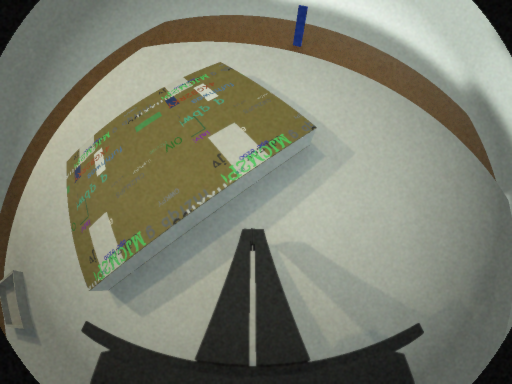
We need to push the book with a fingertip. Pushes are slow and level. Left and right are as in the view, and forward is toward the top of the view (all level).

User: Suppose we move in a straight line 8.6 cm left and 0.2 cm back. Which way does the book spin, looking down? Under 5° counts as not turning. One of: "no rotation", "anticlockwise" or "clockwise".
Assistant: clockwise

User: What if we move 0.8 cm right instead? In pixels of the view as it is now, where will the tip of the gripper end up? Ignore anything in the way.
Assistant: [266, 231]
